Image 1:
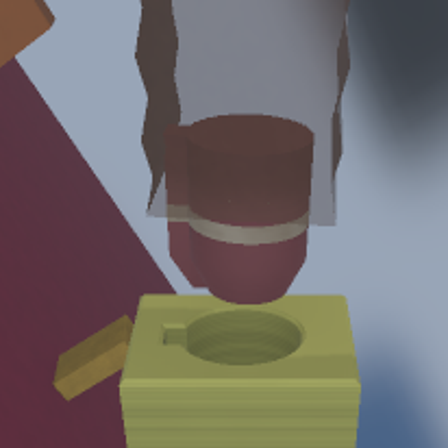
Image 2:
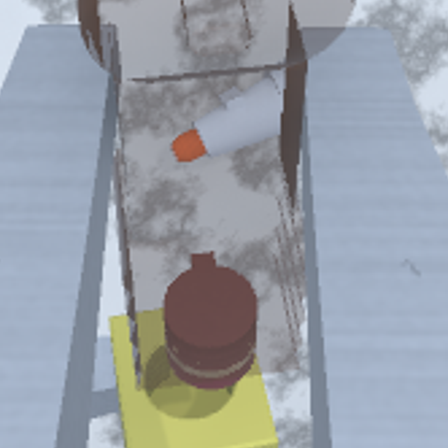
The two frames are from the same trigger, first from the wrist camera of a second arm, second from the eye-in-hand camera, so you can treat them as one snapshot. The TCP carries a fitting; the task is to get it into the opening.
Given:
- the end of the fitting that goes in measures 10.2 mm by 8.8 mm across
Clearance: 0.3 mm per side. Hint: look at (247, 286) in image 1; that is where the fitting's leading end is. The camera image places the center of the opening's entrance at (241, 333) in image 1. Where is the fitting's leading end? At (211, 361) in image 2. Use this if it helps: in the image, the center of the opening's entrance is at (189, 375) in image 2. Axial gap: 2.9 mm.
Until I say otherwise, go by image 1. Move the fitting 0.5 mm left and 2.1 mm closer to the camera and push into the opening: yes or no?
No. Turn the fitting 3.4° counterclockwise, as seen from its tail end. Then make that move, and push it straight in.
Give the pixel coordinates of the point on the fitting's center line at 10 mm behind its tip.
(249, 146)
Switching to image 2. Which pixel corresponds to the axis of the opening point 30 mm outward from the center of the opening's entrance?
(186, 189)
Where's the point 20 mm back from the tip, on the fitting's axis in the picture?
(209, 248)
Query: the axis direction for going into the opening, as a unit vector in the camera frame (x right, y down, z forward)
[-0.02, 0.69, 0.73]
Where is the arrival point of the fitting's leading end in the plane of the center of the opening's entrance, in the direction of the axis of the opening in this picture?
(211, 375)
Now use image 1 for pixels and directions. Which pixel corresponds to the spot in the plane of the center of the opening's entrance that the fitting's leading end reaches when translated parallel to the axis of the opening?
(248, 320)
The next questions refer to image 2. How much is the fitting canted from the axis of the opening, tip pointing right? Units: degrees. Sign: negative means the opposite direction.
0.9
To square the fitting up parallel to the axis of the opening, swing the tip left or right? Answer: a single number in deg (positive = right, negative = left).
-0.9
